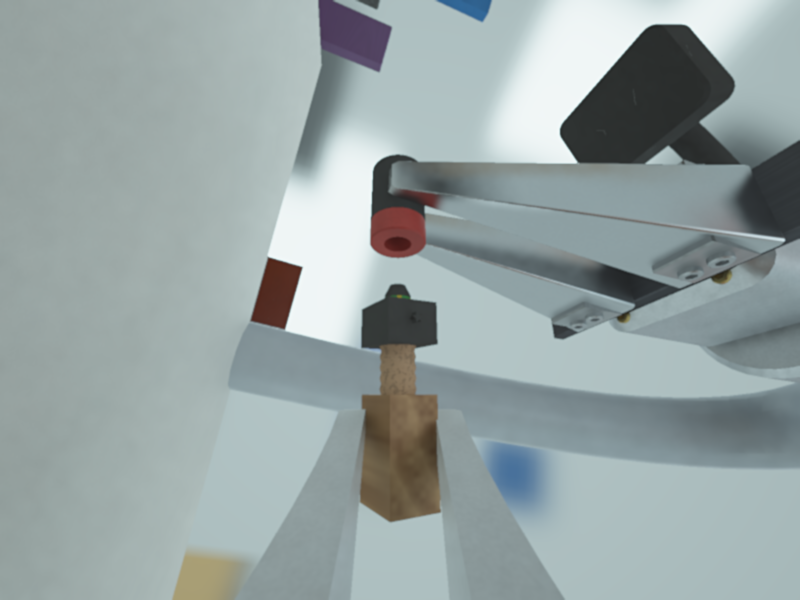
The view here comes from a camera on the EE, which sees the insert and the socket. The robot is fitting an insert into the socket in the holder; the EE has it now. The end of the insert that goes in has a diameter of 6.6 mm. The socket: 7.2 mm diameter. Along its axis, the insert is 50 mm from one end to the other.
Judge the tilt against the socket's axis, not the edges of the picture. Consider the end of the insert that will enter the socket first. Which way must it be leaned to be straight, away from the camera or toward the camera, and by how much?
Away from the camera, 10°
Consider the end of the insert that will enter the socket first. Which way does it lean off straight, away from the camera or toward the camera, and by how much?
Toward the camera, 10°
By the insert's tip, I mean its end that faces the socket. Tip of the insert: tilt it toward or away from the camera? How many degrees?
Away, 10°
